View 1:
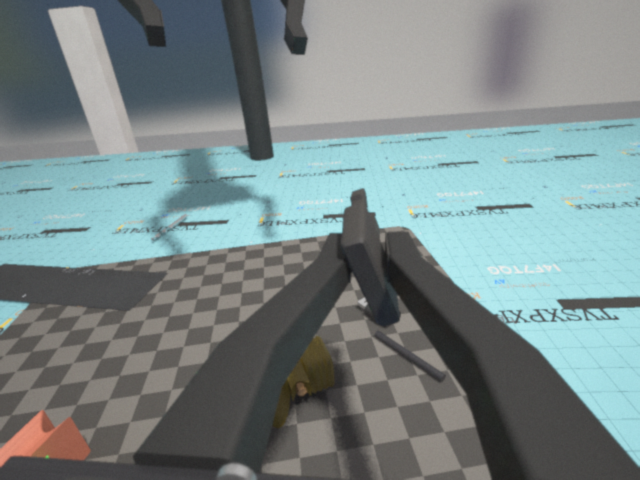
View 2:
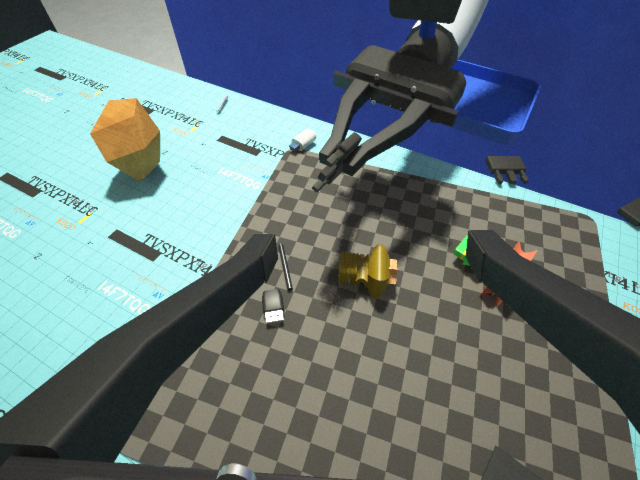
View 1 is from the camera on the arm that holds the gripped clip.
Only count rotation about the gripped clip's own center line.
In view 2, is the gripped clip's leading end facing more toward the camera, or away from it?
toward
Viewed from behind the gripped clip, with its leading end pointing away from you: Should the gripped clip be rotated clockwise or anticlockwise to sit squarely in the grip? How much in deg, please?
clockwise, 18 degrees
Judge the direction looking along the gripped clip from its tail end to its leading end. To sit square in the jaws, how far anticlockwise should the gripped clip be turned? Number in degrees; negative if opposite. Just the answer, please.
-18
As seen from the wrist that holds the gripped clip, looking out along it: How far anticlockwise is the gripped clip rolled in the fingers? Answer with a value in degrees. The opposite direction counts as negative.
18
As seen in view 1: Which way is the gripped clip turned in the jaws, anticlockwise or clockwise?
anticlockwise
